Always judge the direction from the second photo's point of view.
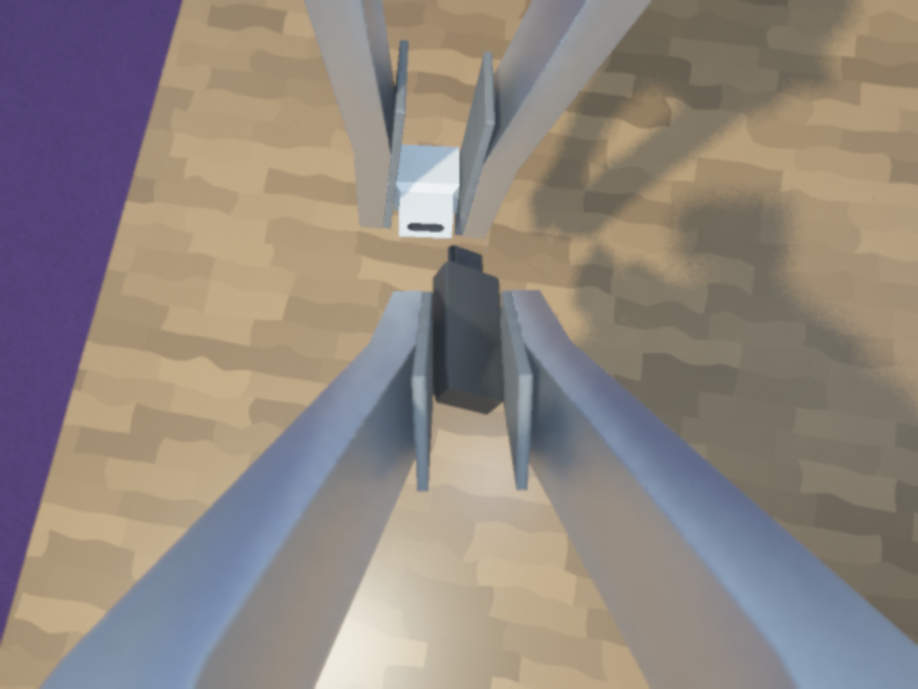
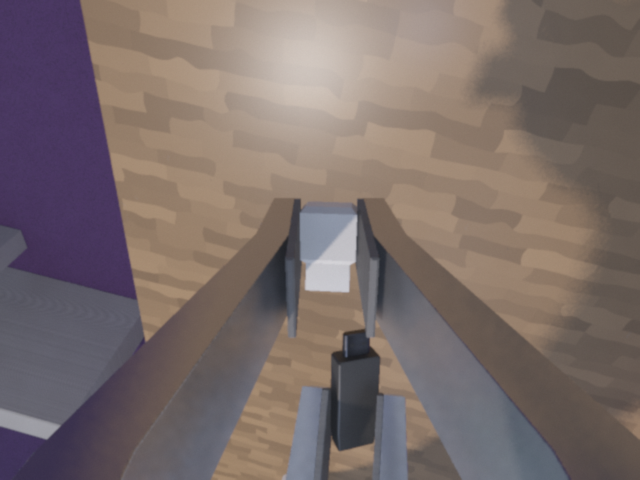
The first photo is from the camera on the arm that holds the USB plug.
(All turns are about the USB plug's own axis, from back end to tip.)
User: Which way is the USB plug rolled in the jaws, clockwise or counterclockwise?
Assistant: counterclockwise
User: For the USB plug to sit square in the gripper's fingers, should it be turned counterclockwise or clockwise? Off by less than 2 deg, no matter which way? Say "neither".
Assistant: clockwise
